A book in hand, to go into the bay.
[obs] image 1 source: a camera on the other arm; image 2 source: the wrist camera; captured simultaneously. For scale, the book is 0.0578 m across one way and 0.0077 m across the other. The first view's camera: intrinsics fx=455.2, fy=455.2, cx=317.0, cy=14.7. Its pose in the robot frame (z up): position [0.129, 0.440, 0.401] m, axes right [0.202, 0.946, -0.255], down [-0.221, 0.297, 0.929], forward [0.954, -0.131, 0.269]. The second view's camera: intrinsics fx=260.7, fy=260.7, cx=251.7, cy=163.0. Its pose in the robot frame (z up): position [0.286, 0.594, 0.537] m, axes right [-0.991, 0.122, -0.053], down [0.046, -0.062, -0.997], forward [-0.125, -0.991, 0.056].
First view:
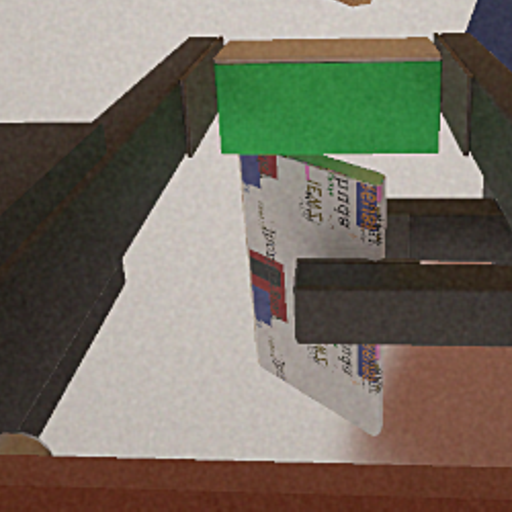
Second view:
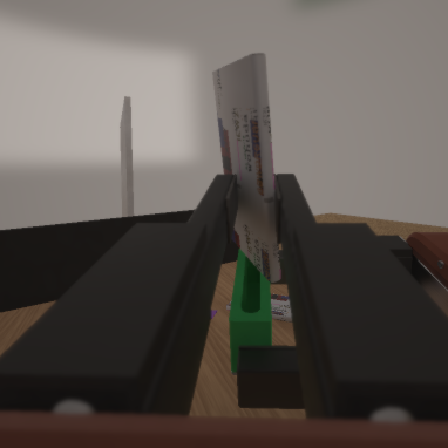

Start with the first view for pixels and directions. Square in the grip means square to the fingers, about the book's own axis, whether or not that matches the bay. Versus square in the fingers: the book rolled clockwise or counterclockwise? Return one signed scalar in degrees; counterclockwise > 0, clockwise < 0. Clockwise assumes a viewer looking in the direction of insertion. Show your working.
Across its tip, its midline runs from (241, 135) to (383, 180)
Square in the fingers, that would run from (224, 156) to (389, 155)
So it's rolled about 28° counterclockwise
So: 28

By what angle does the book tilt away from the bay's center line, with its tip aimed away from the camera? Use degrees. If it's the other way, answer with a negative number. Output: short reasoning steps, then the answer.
Tip at (306, 156)
50 mm back along its center line: (311, 271)
If it were straight, that would be at (310, 278)
The difference has a component of 7.2 px farther from the camera
At about 2.08 px/mm, that's 7.2 / 2.08 = 3.5 mm
Its back end leans asin(3.5 / 50) = 4° that way, so its tip points closer to the camera
So: -4

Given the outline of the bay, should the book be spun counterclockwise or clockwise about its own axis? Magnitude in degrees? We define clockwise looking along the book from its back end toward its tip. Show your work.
Across its tip, its midline runs from (241, 135) to (383, 180)
Matched to the bay, that would run from (224, 156) to (389, 155)
So it's rolled about 28° counterclockwise
So: 28 degrees clockwise
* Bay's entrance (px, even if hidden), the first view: (329, 138)
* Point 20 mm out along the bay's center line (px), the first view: (330, 190)
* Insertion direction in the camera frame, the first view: [-0.03, -0.98, -0.22]
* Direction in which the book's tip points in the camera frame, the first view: [-0.03, -0.96, -0.29]
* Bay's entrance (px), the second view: (252, 272)
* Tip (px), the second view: (252, 255)
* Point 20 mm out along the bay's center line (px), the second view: (251, 242)
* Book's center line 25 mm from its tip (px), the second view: (249, 218)
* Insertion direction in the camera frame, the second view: [0.02, 0.97, 0.23]
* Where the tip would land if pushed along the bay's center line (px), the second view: (252, 264)
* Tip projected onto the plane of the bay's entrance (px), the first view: (305, 139)

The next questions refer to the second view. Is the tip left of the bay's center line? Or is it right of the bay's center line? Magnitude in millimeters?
0.3 mm right

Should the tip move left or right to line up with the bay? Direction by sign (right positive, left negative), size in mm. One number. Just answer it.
-0.3
